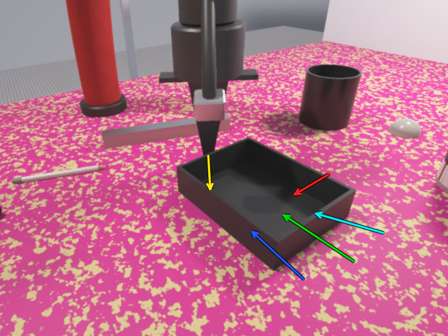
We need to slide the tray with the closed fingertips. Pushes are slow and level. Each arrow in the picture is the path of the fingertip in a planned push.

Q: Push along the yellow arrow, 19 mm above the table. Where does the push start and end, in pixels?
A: From (208, 155) to (210, 189)

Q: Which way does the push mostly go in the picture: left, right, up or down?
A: down

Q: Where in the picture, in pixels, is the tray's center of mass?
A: (257, 195)

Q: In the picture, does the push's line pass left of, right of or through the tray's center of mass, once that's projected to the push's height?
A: Left of it

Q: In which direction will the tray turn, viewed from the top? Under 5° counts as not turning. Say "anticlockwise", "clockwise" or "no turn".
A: anticlockwise
